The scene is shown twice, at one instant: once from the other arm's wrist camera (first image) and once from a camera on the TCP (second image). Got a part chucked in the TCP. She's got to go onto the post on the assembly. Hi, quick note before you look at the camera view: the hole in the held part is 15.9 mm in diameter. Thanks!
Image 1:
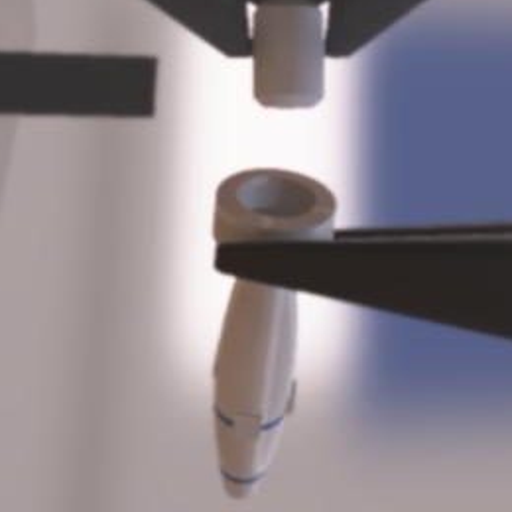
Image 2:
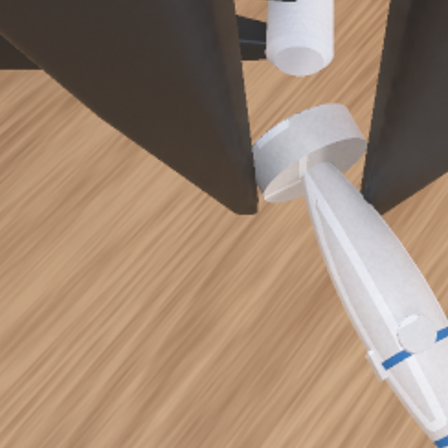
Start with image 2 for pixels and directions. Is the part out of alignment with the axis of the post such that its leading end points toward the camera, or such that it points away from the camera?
toward

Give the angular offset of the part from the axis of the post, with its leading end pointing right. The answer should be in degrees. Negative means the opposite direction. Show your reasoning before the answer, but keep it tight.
Leading end at (296, 136)
50 mm back along its center line: (415, 349)
If it were straight, that would be at (291, 374)
The difference has a component of 126.7 px right
At about 5.31 px/mm, that's 126.7 / 5.31 = 23.9 mm
Its tail end leans asin(23.9 / 50) = 29° that way, so its leading end points left
=> -29

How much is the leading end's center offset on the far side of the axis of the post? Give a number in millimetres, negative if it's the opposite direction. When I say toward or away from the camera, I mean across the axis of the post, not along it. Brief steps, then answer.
Image 2: leading end at (296, 136), post at (299, 61)
Image 1: leading end at (276, 196), post at (288, 107)
Let g be the gap along the axis, d the offset away from image 2's camera, and s the offset to the right in image 2
s ≈ -0.1 mm
In image 2 it looks 15.5 mm out along the axis: 0.81 g + 0.59 d = 15.5
In image 1 it looks -2.5 mm across the axis (right is positive): -1.0 d - 0.02 s = -2.5
Solving: g = 17.3 mm, d = 2.5 mm
=> +2.5

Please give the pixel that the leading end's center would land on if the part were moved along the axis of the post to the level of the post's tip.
(298, 68)

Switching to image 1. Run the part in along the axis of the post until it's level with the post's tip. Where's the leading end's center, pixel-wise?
(276, 107)
